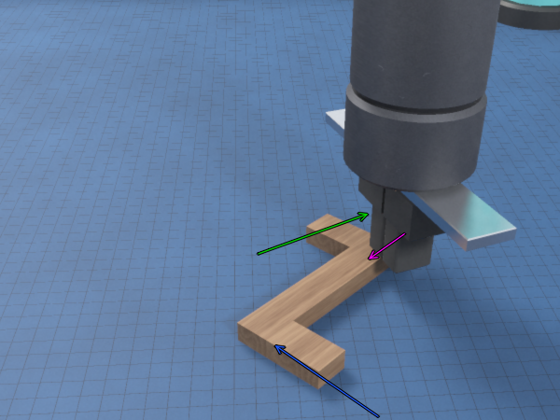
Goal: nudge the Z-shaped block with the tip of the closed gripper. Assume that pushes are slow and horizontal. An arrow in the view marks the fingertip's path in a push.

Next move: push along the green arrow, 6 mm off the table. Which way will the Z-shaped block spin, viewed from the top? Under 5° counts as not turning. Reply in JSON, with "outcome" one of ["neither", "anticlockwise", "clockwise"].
{"outcome": "clockwise"}
